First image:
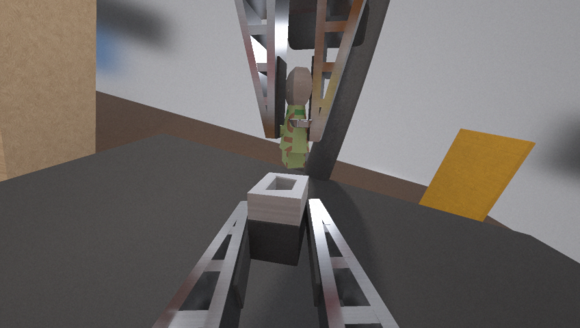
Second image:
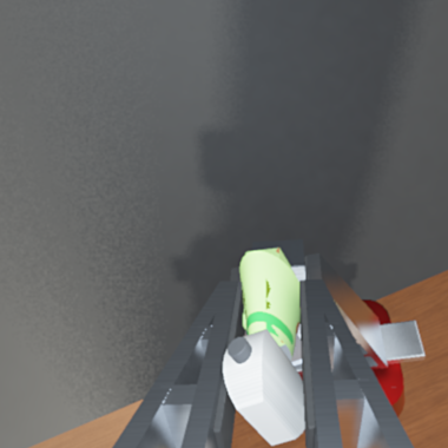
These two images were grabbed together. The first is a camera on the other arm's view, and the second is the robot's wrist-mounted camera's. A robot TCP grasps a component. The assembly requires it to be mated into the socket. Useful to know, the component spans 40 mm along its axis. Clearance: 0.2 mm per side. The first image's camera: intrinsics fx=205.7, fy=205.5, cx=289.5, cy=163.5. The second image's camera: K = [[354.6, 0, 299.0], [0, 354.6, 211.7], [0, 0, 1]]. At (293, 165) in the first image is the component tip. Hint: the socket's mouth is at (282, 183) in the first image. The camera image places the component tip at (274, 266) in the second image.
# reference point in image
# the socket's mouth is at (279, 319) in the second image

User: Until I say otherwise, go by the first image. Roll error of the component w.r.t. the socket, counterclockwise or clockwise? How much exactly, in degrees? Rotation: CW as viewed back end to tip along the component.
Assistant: counterclockwise, 21.8°

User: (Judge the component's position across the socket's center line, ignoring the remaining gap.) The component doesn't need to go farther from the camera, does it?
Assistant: No, it doesn't.

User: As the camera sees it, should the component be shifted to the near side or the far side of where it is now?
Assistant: the near side

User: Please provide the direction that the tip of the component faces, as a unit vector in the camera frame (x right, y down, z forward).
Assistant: [-0.05, 0.97, 0.24]

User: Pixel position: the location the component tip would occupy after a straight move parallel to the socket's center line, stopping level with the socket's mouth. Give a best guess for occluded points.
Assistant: (293, 168)

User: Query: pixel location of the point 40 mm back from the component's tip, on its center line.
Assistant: (298, 70)

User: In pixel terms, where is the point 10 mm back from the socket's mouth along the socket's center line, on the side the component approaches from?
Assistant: (283, 155)

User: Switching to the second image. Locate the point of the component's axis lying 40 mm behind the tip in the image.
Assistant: (267, 423)

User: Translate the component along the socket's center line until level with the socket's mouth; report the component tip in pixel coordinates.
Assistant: (274, 262)

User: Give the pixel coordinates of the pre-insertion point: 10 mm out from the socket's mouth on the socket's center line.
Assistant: (278, 348)

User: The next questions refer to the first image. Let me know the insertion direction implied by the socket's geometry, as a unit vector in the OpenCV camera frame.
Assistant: [-0.04, 0.97, 0.24]
